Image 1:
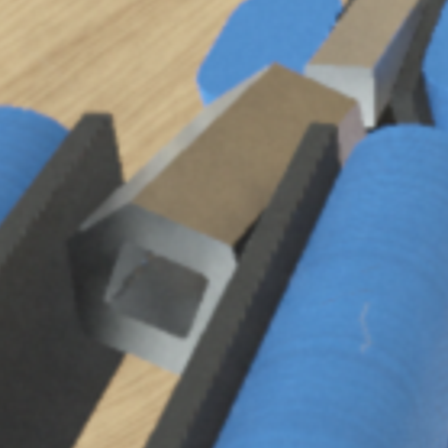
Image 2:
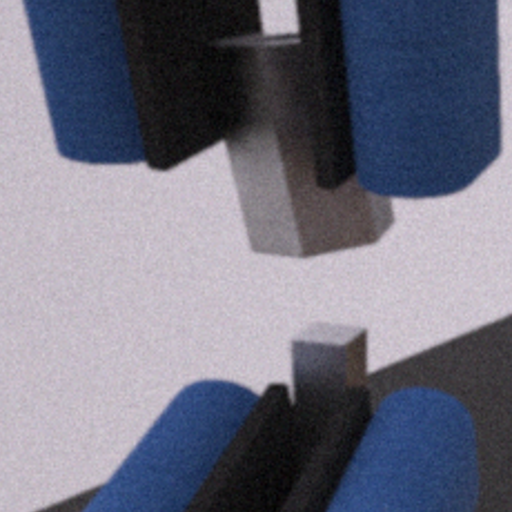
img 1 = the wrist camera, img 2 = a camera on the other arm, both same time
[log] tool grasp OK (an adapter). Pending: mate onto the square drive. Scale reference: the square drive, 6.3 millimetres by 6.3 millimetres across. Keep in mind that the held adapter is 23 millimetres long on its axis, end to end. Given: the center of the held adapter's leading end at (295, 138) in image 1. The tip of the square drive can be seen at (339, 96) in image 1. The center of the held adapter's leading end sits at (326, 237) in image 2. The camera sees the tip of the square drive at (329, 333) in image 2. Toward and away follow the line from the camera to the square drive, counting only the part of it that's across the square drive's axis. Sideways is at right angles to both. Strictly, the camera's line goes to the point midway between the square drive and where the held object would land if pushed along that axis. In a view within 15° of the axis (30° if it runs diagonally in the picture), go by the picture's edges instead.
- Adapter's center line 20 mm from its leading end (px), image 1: (174, 271)
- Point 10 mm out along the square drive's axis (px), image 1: (307, 144)
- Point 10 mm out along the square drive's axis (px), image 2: (327, 251)
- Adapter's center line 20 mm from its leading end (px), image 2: (288, 61)
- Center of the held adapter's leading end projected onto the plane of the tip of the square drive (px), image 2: (329, 329)
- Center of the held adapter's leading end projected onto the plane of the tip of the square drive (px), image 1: (333, 85)

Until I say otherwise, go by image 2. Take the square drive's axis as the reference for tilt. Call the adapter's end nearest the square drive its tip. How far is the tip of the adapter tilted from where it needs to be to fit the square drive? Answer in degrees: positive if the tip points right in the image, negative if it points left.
+9°

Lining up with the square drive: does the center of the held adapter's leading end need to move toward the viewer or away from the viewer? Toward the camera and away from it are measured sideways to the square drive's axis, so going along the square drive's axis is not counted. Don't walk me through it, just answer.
Toward

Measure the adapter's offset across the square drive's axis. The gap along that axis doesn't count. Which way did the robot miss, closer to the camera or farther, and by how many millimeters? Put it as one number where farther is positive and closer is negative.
+1 mm

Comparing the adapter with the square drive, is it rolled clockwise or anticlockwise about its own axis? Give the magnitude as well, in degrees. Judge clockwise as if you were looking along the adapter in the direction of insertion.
Clockwise, 21 degrees
